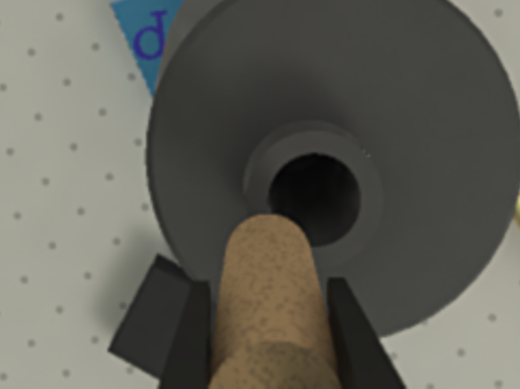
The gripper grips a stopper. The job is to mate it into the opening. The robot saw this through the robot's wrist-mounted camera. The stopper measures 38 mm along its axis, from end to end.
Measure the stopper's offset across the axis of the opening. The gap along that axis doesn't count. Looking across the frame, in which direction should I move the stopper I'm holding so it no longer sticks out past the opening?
To the right.
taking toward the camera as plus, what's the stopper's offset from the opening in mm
-4.4 mm
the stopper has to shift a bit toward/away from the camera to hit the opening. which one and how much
toward, 4.4 mm
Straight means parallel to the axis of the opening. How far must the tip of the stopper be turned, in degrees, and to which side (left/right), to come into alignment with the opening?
4 degrees, left
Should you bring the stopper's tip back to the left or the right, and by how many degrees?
The left, 4°
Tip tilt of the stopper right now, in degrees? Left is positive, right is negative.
-4°
